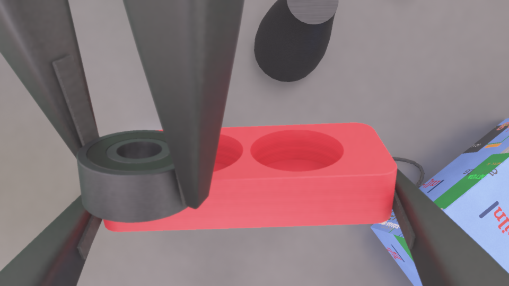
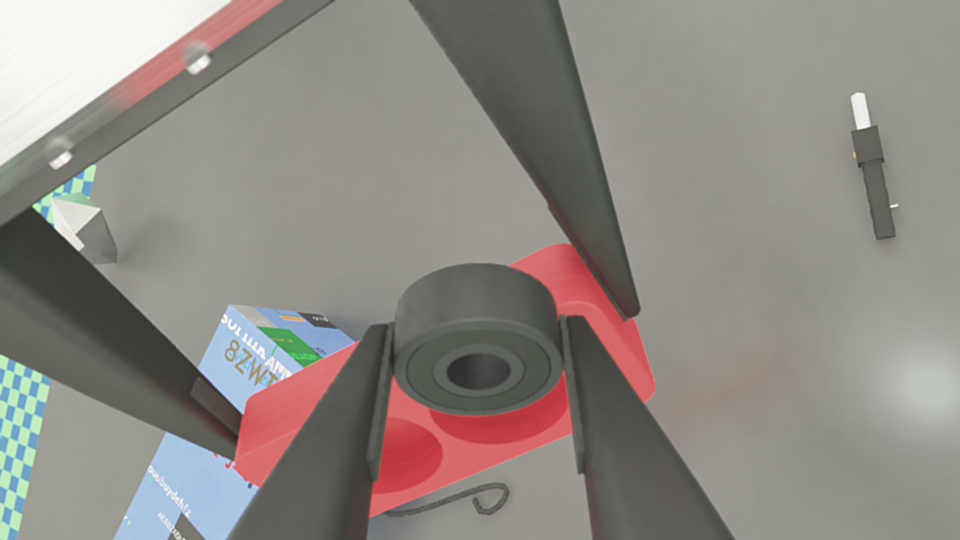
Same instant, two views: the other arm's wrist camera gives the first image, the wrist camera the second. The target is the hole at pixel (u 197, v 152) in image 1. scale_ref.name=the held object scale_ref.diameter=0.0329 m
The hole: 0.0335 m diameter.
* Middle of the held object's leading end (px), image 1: (142, 191)
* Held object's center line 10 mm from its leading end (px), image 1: (140, 160)
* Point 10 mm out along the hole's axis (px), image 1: (194, 126)
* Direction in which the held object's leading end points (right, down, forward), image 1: [-0.05, 0.93, 0.37]
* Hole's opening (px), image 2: (499, 402)
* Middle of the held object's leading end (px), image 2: (476, 317)
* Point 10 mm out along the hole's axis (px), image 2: (504, 438)
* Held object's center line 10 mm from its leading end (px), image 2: (478, 357)
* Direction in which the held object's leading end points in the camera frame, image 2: [-0.03, -0.75, 0.66]
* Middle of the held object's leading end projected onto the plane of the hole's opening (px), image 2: (475, 307)
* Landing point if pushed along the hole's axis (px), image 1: (143, 199)
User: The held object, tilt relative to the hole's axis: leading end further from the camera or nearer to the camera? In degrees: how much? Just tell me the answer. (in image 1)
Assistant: 2.4 degrees nearer
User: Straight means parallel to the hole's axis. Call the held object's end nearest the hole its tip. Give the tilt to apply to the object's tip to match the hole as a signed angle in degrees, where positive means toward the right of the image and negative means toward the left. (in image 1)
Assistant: +5.9°
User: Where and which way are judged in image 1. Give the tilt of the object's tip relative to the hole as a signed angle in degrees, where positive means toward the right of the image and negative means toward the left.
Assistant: -5.9°
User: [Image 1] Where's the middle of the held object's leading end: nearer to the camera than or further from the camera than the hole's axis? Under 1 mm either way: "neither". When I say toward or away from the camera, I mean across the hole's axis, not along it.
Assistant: Nearer
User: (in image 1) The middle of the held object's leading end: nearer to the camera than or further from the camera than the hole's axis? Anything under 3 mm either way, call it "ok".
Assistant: Nearer
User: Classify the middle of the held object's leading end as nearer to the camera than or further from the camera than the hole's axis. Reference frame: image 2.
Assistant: Nearer
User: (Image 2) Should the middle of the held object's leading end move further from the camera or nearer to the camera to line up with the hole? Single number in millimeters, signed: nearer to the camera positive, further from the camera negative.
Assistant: -32.4
